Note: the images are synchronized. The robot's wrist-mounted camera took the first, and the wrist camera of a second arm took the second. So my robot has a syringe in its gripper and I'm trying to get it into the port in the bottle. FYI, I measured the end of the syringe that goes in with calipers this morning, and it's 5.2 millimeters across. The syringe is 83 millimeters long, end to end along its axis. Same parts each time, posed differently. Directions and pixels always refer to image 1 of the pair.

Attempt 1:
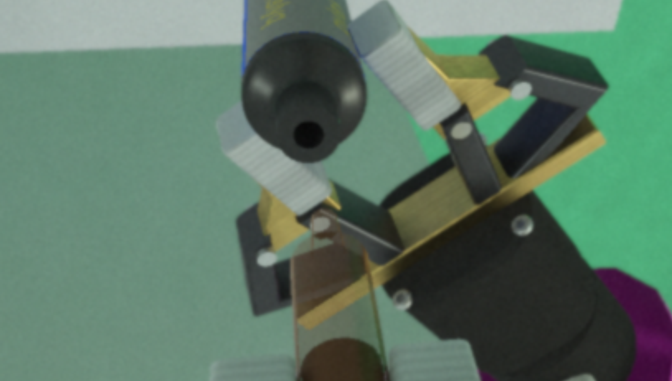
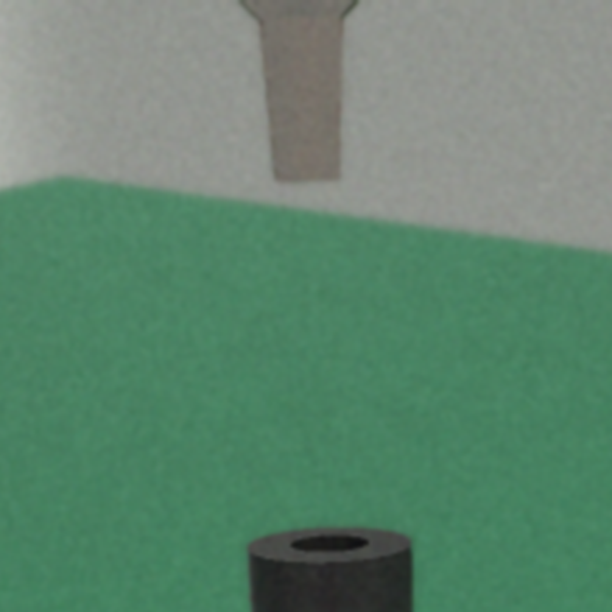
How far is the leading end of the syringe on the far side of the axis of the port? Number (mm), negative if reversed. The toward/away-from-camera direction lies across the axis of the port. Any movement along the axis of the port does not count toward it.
3

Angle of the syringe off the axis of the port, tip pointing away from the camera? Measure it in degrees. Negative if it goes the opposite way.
0
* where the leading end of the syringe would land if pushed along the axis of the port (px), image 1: (316, 149)
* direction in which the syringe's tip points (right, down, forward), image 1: [-0.12, -0.55, 0.83]

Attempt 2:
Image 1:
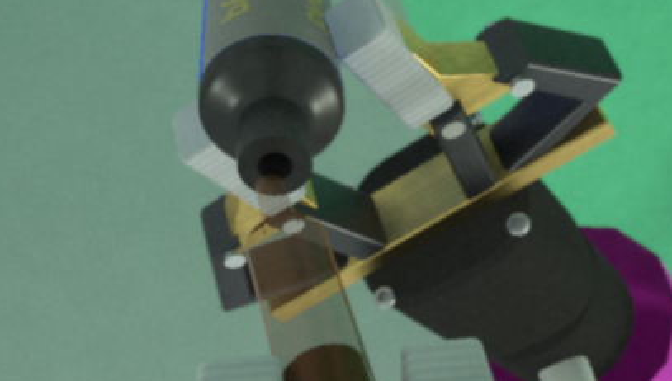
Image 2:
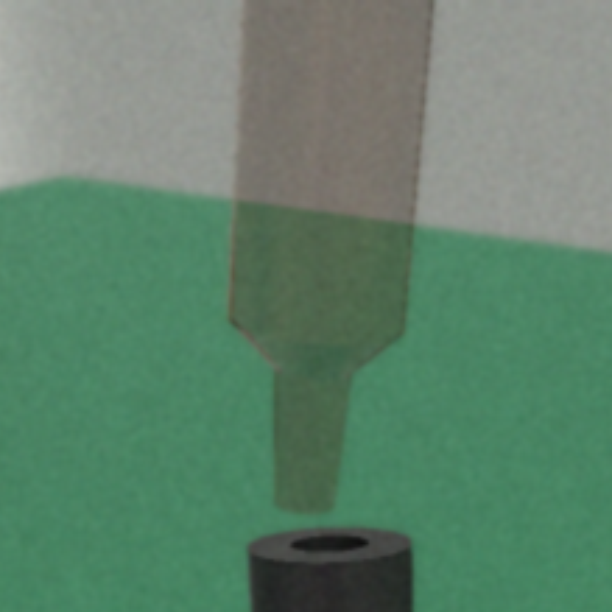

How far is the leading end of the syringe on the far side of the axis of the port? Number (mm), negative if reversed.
1

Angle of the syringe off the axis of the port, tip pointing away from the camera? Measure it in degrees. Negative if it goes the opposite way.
-3
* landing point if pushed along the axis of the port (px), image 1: (268, 173)
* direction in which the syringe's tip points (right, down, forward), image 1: [-0.28, -0.69, 0.67]
